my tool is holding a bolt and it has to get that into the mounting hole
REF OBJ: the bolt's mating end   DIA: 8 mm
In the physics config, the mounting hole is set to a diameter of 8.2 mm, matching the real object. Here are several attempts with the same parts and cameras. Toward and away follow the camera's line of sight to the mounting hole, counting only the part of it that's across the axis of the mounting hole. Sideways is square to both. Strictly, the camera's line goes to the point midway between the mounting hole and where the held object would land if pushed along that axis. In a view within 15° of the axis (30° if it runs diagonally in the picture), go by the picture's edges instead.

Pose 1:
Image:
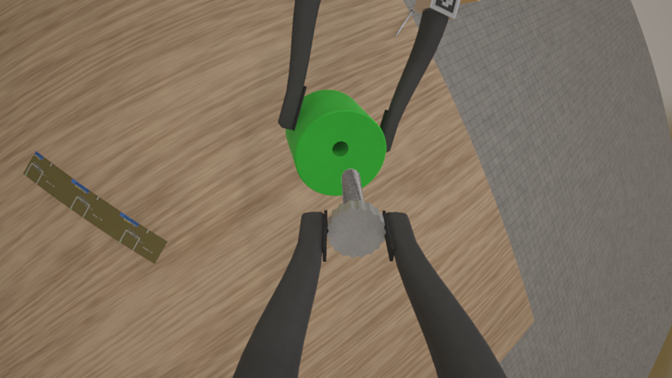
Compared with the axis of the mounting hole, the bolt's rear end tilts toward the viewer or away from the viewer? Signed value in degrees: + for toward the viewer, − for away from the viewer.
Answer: +10
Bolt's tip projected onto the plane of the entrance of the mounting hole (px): [336, 152]

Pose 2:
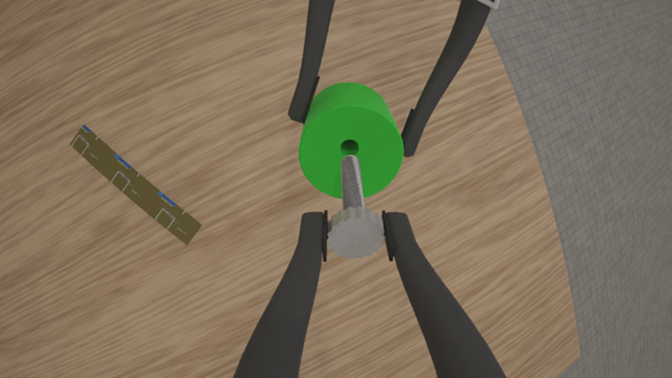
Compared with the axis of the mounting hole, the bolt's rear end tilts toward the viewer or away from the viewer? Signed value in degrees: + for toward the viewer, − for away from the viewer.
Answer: -8
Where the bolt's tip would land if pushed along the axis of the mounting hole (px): [349, 153]

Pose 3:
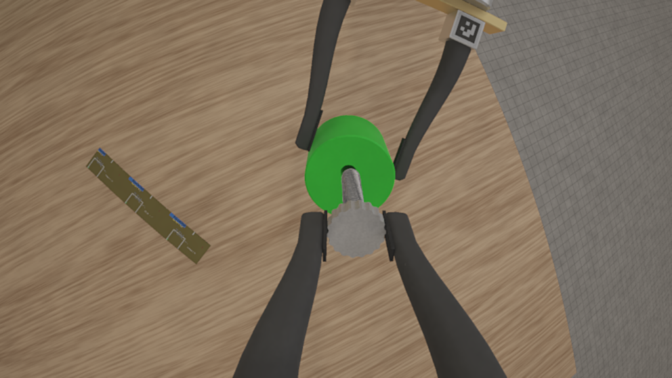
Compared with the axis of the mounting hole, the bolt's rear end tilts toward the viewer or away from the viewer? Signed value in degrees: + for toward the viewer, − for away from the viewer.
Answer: 0
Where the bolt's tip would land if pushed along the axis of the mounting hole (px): [348, 153]

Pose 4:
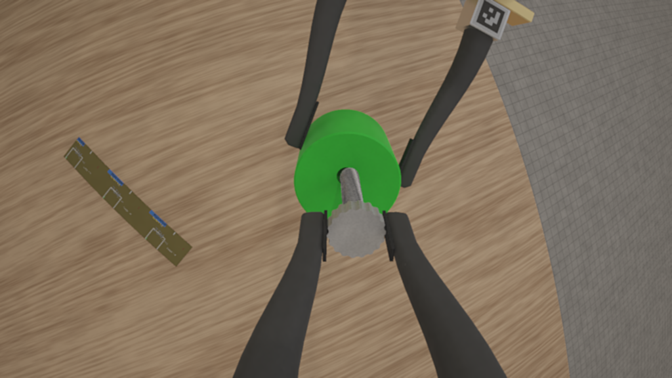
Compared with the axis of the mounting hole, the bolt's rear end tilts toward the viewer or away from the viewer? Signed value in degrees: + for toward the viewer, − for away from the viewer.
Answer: -1
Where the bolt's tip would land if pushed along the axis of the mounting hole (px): [349, 175]

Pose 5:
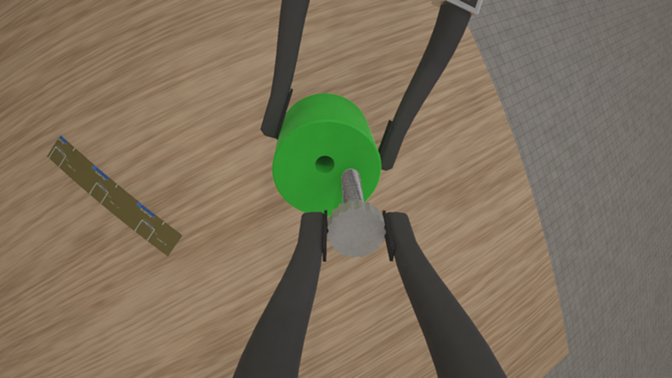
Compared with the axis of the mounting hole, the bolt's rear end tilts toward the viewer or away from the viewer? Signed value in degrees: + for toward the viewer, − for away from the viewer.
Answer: +5
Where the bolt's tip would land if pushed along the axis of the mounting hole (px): [350, 176]

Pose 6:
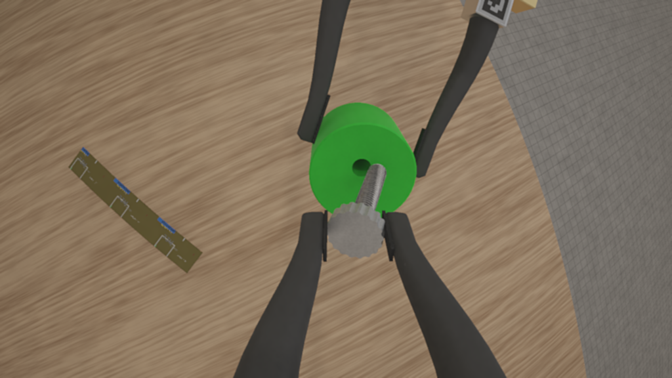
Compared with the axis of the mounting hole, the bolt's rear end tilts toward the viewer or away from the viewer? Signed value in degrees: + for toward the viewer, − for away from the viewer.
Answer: -1
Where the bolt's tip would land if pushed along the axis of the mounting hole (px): [377, 169]
